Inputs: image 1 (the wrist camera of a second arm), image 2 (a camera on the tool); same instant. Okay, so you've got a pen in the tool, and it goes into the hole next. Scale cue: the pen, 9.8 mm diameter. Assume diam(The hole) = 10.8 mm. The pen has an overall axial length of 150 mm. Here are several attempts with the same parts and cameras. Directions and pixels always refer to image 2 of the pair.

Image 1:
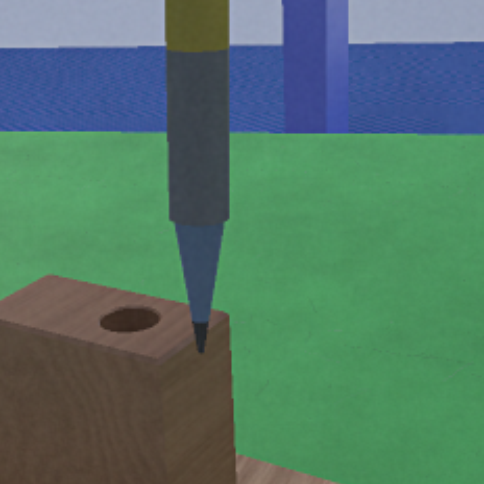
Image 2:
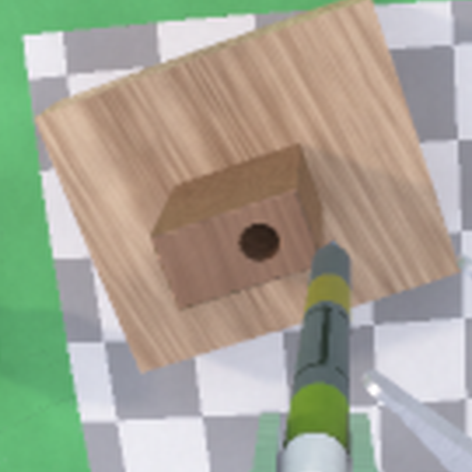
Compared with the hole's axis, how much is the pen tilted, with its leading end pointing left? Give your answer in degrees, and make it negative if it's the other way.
-2

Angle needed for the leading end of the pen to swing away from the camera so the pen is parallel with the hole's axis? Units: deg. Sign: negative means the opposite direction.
-4
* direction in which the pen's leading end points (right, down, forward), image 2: [0.03, -0.19, 0.98]

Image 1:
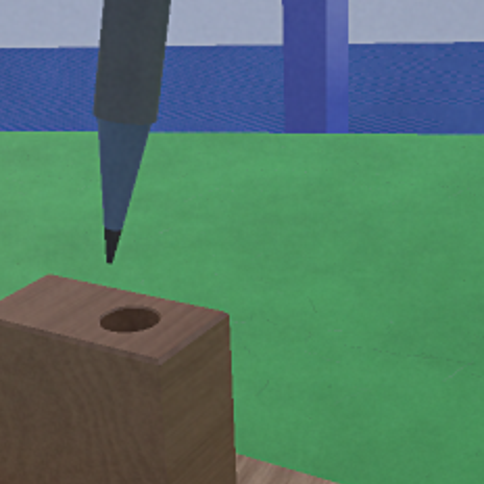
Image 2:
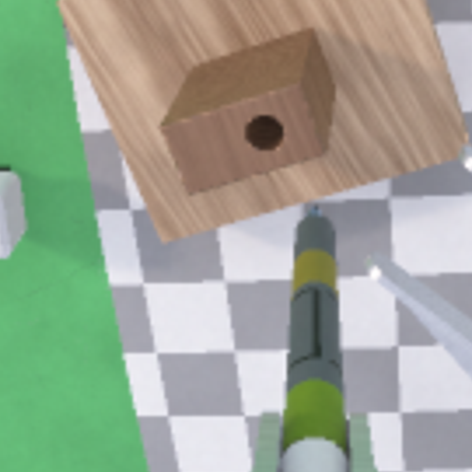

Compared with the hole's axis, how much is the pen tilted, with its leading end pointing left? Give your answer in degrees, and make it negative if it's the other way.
2

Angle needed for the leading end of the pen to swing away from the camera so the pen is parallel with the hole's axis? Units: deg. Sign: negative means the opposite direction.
-10
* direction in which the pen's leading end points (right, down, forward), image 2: [-0.01, -0.26, 0.96]

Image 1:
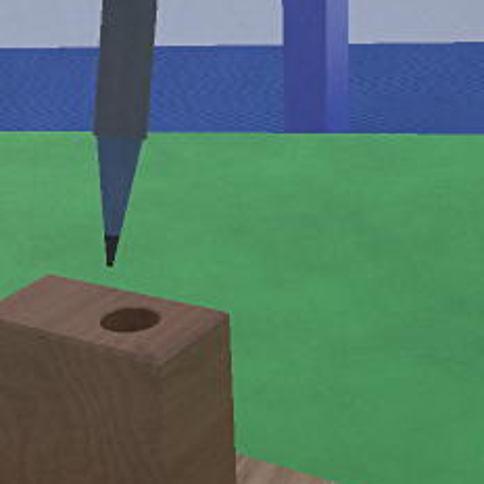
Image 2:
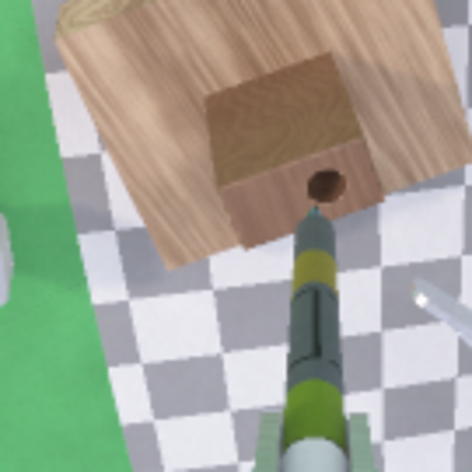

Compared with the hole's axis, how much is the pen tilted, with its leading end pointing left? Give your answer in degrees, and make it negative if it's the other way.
-4

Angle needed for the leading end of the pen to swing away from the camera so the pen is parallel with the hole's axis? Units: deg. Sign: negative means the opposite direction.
-19
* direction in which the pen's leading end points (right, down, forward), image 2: [-0.01, -0.26, 0.96]

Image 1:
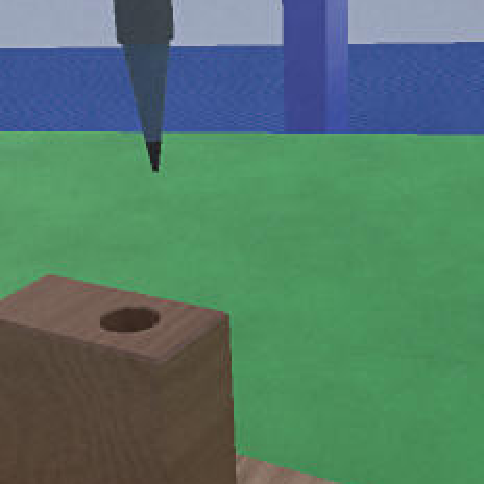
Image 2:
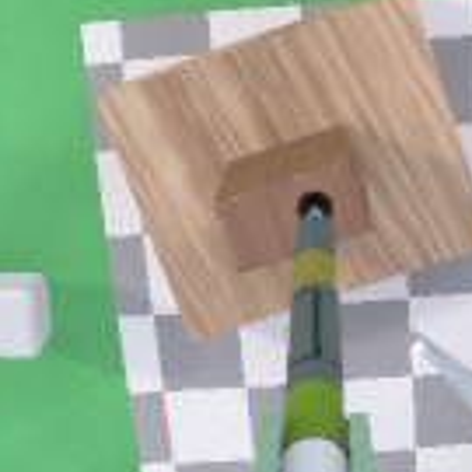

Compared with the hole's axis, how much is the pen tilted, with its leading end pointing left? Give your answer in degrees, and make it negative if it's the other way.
0

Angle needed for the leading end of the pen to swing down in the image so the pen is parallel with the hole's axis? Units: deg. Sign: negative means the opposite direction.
1
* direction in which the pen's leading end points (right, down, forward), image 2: [-0.01, -0.26, 0.96]

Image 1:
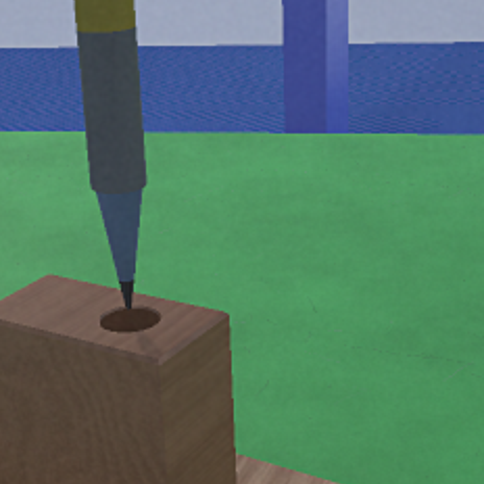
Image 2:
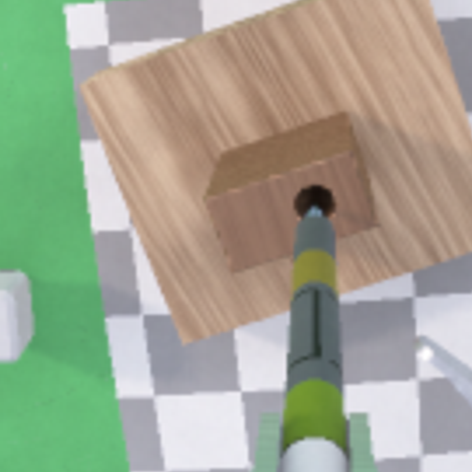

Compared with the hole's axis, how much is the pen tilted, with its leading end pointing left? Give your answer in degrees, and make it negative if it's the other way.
0

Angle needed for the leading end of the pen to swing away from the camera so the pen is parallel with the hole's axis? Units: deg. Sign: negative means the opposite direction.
0
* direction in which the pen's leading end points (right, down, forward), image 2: [-0.01, -0.26, 0.96]

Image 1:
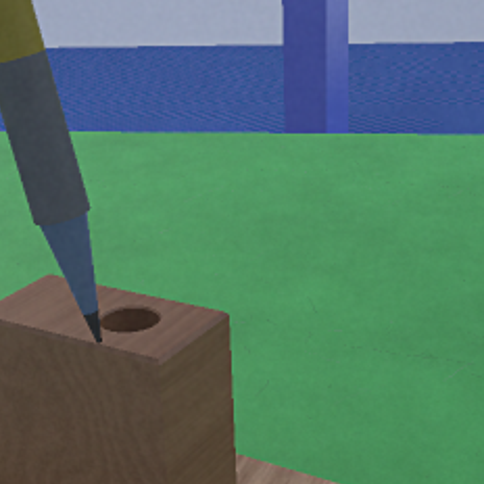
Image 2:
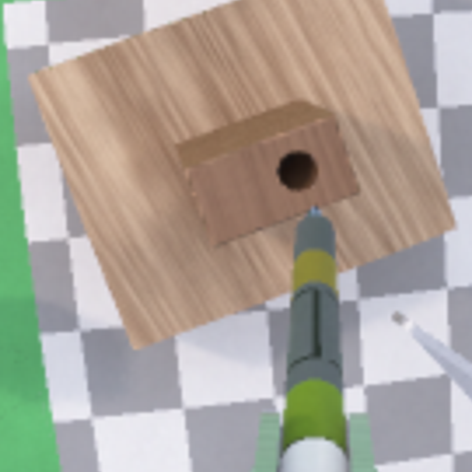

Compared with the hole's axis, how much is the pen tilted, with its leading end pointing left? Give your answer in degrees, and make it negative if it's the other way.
-10

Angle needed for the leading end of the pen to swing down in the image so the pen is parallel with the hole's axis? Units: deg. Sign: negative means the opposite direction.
6
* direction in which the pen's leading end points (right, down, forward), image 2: [-0.01, -0.26, 0.96]
